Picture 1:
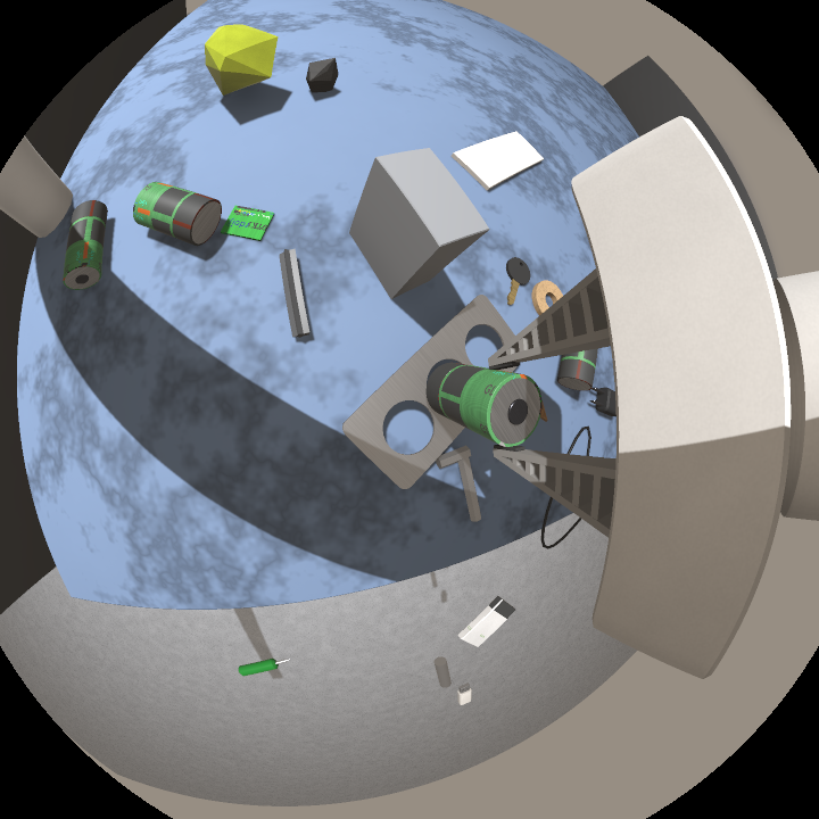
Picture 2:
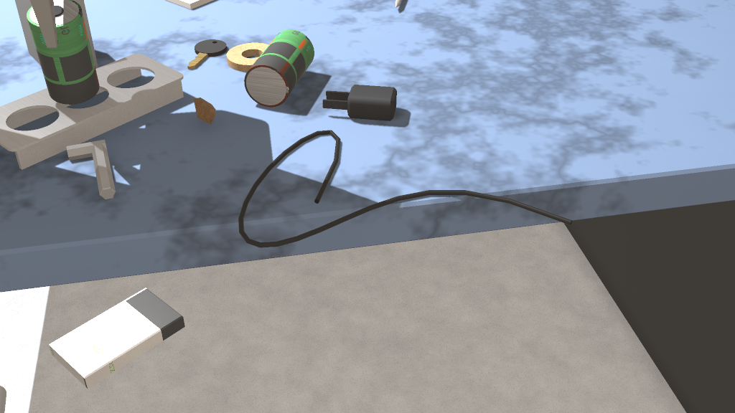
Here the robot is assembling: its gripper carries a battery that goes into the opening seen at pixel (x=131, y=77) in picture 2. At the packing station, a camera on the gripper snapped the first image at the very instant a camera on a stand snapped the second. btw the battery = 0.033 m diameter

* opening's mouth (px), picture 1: (485, 347)
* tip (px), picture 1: (450, 389)
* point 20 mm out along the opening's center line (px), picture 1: (503, 342)
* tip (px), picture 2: (74, 89)
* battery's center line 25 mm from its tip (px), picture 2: (66, 59)
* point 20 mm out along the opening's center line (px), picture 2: (126, 51)
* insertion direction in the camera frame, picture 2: [0.00, 0.81, 0.59]
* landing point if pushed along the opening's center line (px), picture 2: (76, 99)
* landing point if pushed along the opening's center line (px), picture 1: (444, 389)

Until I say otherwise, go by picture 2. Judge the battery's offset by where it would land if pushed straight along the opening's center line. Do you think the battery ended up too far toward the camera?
Yes

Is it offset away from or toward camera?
Toward

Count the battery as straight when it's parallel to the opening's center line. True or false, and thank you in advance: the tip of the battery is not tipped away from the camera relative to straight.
False

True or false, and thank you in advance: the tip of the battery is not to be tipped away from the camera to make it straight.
True

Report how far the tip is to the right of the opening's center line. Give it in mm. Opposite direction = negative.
-38.7

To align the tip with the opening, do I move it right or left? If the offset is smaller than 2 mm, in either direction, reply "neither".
right
